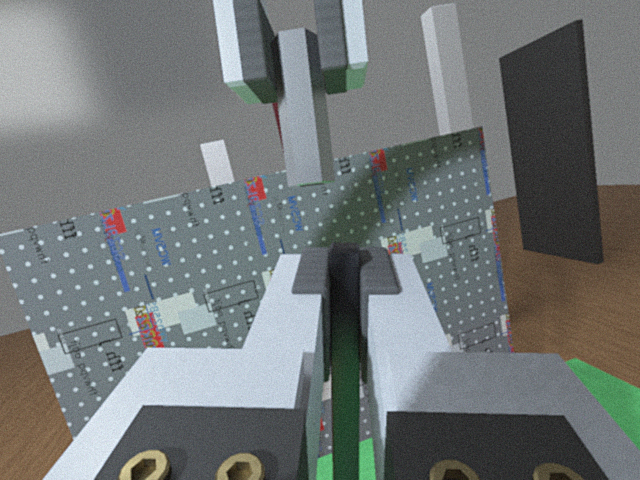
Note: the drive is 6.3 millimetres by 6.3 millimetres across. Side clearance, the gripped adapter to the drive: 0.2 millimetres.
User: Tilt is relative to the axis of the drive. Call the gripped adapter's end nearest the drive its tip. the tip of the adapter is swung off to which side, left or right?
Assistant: right
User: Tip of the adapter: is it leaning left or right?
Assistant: Right.
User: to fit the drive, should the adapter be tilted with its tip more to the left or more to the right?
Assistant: left
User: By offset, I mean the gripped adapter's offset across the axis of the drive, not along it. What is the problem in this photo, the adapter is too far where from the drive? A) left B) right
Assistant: A
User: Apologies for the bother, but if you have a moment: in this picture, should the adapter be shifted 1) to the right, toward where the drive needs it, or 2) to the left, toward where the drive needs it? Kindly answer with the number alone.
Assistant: 1
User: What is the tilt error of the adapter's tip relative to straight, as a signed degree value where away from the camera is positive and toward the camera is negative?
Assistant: -9°
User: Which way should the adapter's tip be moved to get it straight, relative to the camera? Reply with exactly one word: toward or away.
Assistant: away
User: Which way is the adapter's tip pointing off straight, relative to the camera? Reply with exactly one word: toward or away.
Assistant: toward
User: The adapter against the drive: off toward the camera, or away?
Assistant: away
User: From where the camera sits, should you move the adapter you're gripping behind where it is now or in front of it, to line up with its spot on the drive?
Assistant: In front
